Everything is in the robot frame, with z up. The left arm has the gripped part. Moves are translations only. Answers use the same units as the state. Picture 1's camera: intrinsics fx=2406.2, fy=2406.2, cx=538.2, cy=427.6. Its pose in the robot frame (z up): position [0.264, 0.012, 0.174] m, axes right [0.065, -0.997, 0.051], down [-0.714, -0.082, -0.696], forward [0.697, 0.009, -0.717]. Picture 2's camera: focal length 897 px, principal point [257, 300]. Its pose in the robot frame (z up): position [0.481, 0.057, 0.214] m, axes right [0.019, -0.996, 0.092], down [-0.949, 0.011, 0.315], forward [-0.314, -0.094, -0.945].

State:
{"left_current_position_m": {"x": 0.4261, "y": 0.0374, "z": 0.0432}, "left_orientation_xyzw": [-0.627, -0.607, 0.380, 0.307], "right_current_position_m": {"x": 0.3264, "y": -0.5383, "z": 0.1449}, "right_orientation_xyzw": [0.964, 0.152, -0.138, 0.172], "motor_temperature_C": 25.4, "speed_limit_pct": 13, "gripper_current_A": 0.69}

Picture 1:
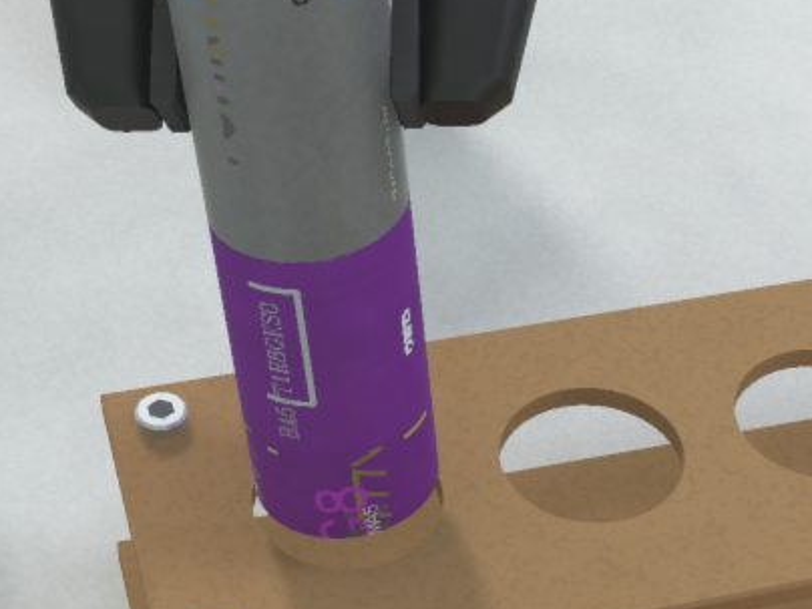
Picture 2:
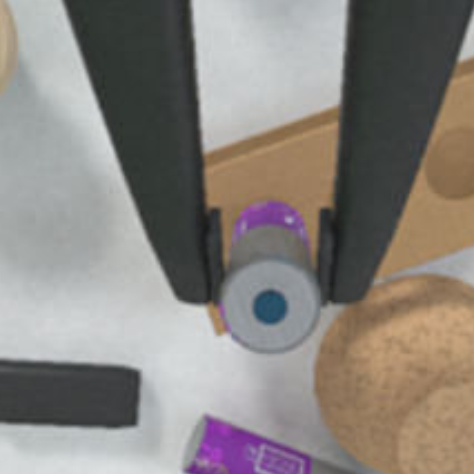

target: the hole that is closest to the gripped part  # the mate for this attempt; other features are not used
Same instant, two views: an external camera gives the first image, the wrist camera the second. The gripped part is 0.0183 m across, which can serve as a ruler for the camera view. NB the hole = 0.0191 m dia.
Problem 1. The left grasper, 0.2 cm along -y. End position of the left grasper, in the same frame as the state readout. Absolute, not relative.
{"x": 0.4261, "y": 0.0354, "z": 0.0432}
